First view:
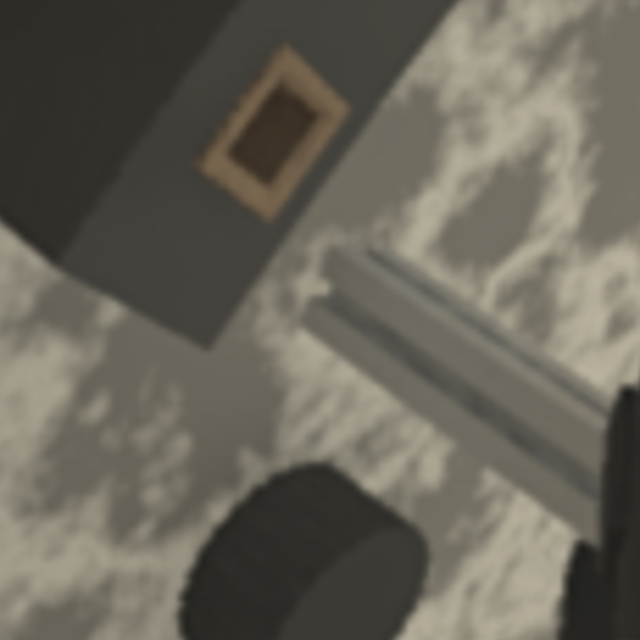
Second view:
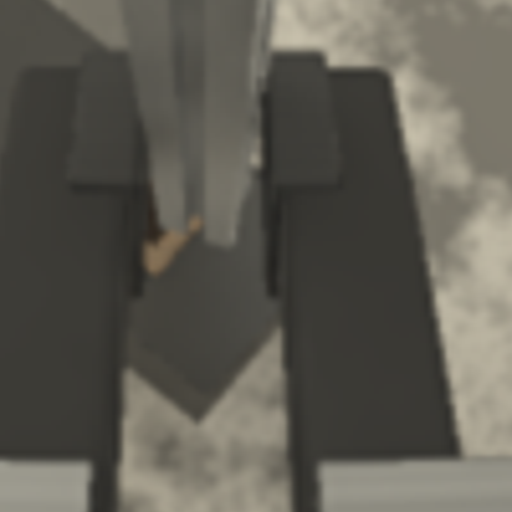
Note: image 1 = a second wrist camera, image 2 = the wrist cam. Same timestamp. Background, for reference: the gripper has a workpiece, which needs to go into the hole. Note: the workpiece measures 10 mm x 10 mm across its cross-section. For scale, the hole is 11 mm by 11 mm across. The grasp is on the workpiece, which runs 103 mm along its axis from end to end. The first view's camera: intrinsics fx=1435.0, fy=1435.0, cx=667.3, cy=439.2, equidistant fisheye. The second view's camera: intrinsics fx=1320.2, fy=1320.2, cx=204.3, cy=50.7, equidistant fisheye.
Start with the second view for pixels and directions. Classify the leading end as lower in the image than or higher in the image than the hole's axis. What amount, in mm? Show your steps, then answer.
Leading end at (205, 204), hole at (150, 197)
Gap along the axis ≈ 19.6 mm
Pushed straight in, it lands at (201, 236)
Its miss has a component of 38.2 px down in the image
Scale that way ≈ 6.27 px/mm
Offset = 38.2 / 6.27 = 6.1 mm
So: Lower, 6.1 mm

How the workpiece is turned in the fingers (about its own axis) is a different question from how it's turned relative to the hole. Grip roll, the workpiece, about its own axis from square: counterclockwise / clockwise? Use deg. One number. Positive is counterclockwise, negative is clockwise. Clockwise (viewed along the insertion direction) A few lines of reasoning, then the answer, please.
Across its leading end, its midline runs from (171, 194) to (240, 214)
Square in the fingers, that would run from (170, 204) to (241, 204)
So it's rolled about 17° clockwise
So: -17

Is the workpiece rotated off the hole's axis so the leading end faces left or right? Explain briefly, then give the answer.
Leading end at (205, 204)
50 mm back along its center line: (206, 111)
If it were straight, that would be at (222, 83)
The difference has a component of 15.8 px left
At about 9.67 px/mm, that's 15.8 / 9.67 = 1.6 mm
Its tail end leans asin(1.6 / 50) = 2° that way, so its leading end points right
So: Right

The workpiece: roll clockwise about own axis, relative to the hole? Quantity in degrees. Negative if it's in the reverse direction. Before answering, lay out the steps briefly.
Across its leading end, its midline runs from (171, 194) to (240, 214)
Matched to the hole, that would run from (178, 182) to (233, 226)
So it's rolled about 23° counterclockwise
So: -23

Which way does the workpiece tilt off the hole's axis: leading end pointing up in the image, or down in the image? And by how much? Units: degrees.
Up, 3 degrees

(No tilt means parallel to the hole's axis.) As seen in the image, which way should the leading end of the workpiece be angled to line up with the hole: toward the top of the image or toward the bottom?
bottom

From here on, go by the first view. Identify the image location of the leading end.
(343, 285)

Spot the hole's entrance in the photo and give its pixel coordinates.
(279, 138)

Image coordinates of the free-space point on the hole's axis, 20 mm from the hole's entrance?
(396, 212)

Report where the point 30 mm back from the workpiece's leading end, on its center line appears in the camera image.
(537, 422)

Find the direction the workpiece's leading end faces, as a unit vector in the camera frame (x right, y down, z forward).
[-0.76, -0.51, 0.39]

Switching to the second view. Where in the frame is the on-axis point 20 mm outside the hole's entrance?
(149, 161)

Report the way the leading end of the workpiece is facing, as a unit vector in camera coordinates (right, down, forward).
[0.00, 0.30, 0.95]

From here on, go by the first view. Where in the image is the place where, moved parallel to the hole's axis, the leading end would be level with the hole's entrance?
(231, 208)
